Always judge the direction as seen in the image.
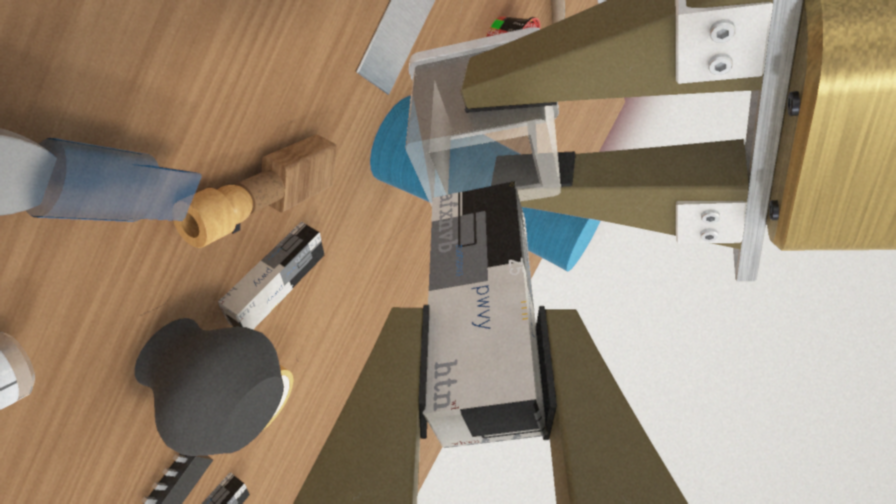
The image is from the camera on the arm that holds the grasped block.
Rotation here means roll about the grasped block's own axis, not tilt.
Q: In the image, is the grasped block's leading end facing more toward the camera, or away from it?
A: Away
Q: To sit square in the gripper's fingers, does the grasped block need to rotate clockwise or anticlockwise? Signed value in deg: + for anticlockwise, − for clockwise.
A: -15
